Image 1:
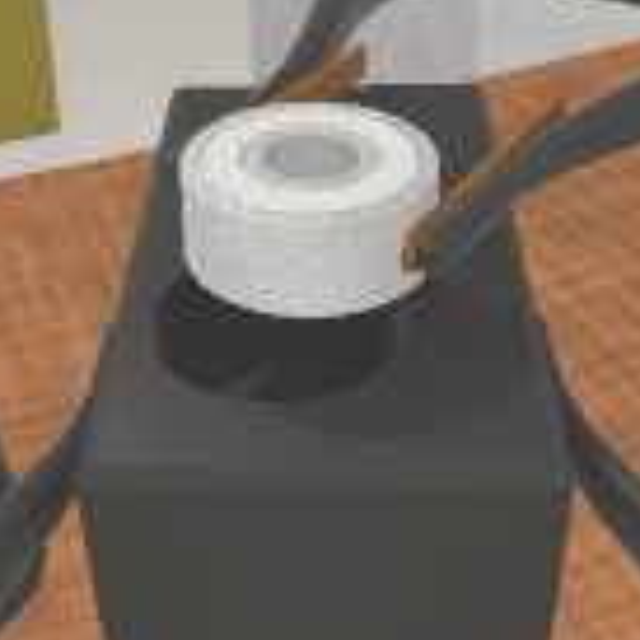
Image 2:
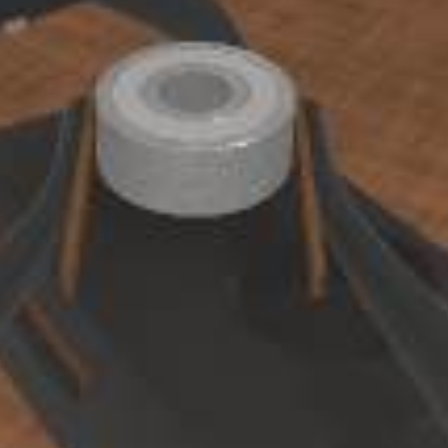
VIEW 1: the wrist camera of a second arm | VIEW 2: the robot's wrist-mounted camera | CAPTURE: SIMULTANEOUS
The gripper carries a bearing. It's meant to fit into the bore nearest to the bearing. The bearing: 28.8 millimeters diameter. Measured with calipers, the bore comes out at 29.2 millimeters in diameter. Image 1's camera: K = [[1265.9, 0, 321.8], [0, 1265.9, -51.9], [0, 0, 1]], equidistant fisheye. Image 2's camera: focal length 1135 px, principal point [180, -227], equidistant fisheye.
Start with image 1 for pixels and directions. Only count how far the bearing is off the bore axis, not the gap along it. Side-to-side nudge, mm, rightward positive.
-4.1 mm

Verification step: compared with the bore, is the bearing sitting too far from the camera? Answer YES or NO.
YES
